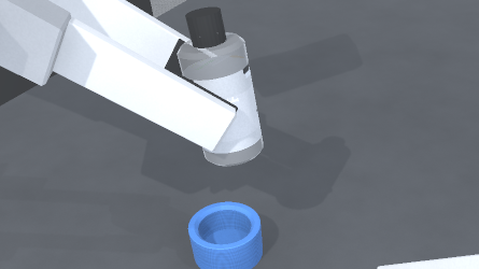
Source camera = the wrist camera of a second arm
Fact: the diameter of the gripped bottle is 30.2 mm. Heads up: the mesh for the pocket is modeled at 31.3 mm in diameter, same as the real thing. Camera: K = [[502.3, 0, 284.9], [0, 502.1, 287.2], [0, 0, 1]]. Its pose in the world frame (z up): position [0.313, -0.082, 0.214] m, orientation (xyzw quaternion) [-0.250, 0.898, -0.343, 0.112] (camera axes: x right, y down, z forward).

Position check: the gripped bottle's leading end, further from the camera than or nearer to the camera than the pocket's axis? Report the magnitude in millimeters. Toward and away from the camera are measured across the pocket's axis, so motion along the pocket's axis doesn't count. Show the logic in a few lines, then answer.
Bottom at [234, 153], pocket at [224, 224]
Gap along the axis ≈ 50.4 mm
Pushed straight in, it lands at [243, 228]
Its miss has a component of 6.9 px nearer to the camera
Scale that way ≈ 1.12 px/mm
Offset = 6.9 / 1.12 = 6.2 mm
=> 6.2 mm nearer

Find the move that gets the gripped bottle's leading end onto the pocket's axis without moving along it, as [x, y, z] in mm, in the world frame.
[12.3, 2.4, 0.0]

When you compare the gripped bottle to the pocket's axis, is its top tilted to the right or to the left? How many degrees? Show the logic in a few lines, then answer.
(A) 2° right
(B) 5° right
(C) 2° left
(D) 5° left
Bottom at [234, 153]
50 mm back along its center line: [211, 49]
If it were straight, that would be at [222, 52]
The difference has a component of 10.9 px to the left
At about 2.3 px/mm, that's 10.9 / 2.3 = 4.7 mm
Its top leans asin(4.7 / 50) = 5° that way, so its bottom points to the right
=> D

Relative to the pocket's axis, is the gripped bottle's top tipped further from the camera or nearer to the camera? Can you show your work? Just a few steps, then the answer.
If it were straight, the gripped bottle would be seen about 58° from end-on
It's seen about 64° from end-on
Its top leans 64 - 58 = 6° further from the camera, so its bottom points nearer to the camera
=> further

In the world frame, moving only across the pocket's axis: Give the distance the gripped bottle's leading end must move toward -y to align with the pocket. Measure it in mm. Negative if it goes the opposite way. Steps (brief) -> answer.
Move to the right ≈ -10.8 mm, along [-0.76, -0.65, 0.00]
Move further from the camera ≈ 6.2 mm, along [0.65, -0.76, 0.00]
y: -10.8 × -0.65 + 6.2 × -0.76 = 2.3 mm
=> -2.3

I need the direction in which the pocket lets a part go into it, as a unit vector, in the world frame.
[0.00, 0.00, -1.00]
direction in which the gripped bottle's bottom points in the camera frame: [0.14, 0.73, 0.67]
